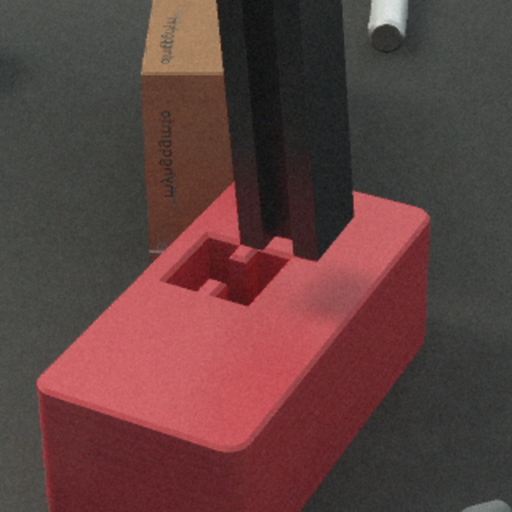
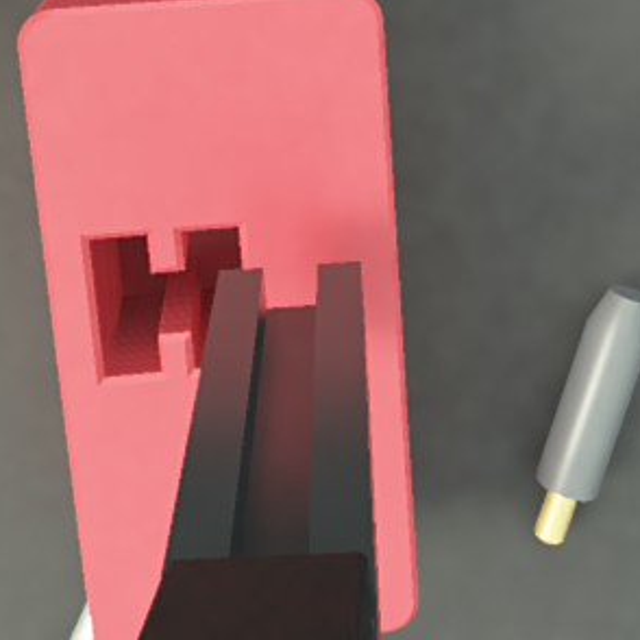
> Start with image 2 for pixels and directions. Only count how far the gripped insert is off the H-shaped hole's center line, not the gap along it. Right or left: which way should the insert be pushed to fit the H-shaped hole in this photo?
It should be pushed to the left.

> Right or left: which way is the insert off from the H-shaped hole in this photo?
It's off to the right.

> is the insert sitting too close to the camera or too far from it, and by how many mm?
too close to the camera, 3 mm

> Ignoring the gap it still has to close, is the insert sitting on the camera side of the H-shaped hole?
Yes

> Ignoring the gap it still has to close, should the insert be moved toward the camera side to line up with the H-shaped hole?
No

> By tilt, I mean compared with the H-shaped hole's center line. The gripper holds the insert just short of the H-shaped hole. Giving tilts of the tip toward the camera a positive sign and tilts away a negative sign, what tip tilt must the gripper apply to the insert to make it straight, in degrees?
-3°

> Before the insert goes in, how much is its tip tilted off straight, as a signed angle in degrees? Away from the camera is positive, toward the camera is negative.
-3°

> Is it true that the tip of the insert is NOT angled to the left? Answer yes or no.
yes

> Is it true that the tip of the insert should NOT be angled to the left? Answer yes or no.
no
